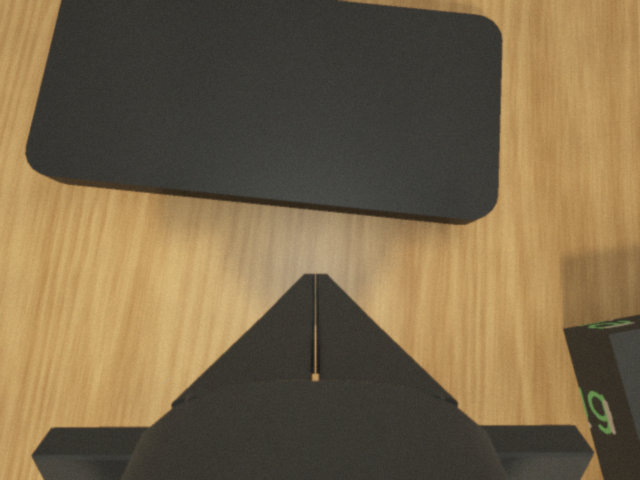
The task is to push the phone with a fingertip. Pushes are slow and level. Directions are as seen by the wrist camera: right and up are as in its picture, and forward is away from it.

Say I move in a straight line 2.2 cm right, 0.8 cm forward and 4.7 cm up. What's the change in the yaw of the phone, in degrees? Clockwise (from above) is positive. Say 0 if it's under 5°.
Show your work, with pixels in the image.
The push goes from (315, 288) to (378, 151).
In the image, it goes mostly up.
The center of mass is at (273, 98).
The push's line passes right of the center of mass.
Pushing up, right of the center of mass, turns it counterclockwise.
Answer: -17
